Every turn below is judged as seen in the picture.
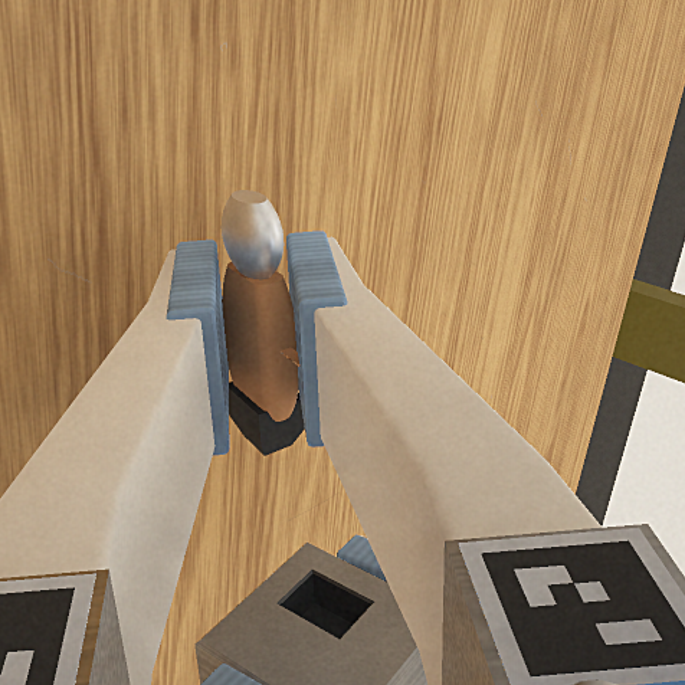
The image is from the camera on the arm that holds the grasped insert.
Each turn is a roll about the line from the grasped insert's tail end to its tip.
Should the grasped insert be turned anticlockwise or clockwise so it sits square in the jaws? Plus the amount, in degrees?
28° clockwise
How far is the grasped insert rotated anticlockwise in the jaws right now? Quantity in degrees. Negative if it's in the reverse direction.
28
